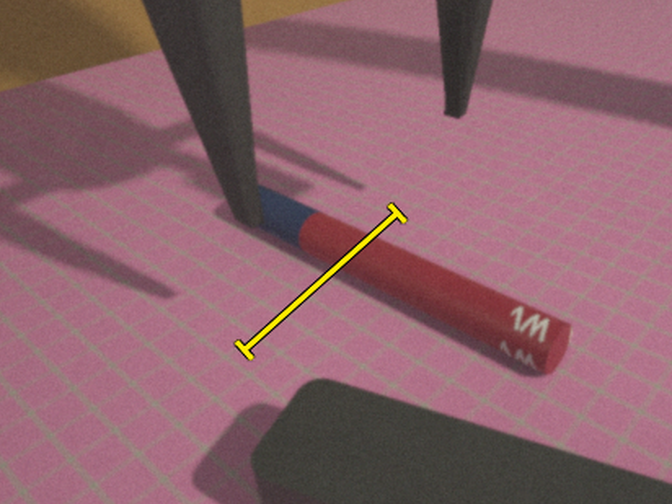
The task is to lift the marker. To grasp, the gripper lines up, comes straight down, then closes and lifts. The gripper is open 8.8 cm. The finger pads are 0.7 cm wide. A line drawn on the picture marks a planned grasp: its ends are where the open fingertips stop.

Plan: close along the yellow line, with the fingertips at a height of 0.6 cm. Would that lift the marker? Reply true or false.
true
